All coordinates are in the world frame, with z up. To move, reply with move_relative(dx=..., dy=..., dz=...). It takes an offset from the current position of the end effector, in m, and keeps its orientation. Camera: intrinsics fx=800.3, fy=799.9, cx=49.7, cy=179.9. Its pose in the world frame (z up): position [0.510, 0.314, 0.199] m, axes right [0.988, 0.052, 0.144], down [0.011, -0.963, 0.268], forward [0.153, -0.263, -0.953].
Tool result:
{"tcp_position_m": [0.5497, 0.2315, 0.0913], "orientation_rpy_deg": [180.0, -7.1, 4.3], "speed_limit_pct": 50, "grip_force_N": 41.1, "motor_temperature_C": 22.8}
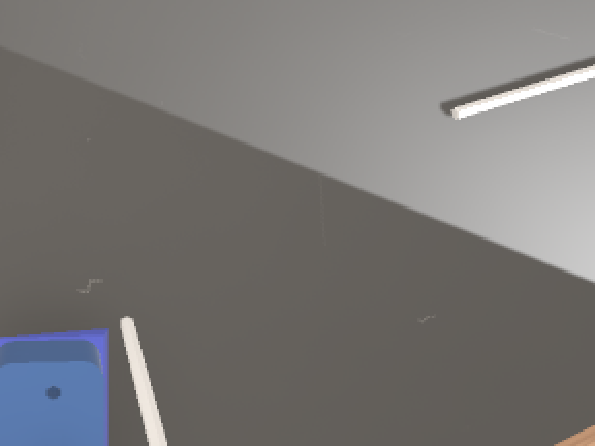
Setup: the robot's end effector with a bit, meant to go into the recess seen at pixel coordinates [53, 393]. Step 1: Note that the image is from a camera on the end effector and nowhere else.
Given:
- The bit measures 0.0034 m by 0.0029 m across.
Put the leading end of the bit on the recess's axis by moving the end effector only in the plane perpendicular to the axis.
move_relative(dx=-0.0158, dy=-0.0268, dz=-0.0022)
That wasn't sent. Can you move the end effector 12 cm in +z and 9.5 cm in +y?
move_relative(dx=0.0000, dy=0.0950, dz=0.1200)
